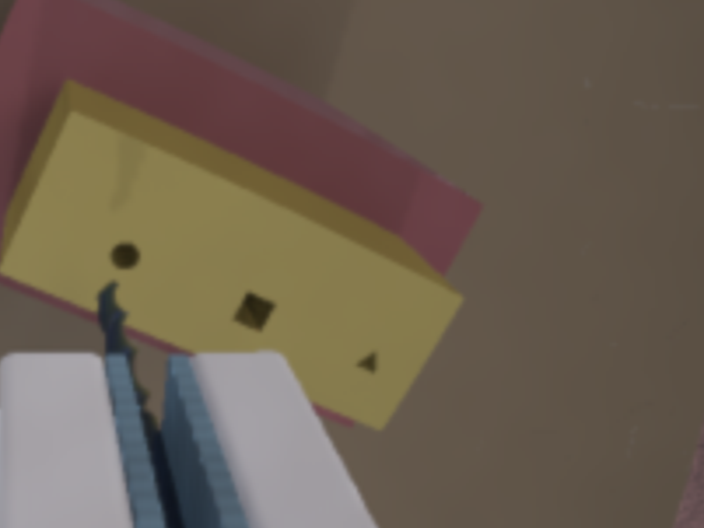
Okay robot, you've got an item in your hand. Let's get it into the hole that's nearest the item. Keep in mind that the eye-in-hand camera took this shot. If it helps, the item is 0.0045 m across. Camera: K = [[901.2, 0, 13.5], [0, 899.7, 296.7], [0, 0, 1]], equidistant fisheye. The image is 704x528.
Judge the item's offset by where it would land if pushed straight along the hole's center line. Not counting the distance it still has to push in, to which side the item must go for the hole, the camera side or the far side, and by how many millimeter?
To the camera side, 1.6 mm.
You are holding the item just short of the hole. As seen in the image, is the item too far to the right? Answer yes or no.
No
